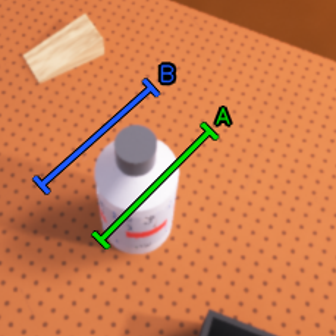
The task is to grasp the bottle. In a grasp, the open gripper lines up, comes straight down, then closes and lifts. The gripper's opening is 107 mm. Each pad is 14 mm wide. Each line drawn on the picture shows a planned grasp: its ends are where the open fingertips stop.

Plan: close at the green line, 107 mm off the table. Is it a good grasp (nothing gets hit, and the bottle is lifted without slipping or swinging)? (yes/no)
no
